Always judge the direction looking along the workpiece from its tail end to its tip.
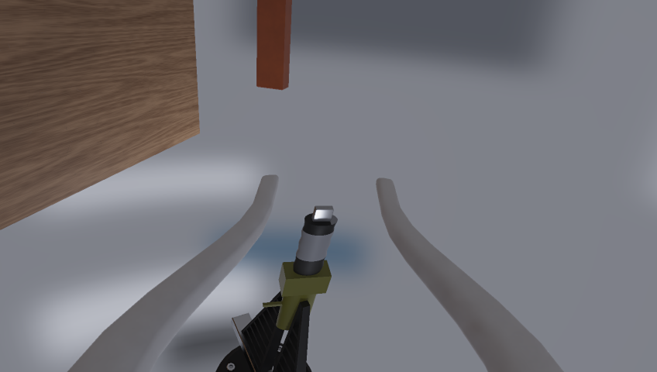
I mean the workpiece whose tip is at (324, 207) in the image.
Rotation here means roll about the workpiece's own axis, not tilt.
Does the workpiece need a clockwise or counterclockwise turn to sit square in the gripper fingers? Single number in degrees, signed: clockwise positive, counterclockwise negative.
16

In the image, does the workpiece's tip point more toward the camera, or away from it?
Toward
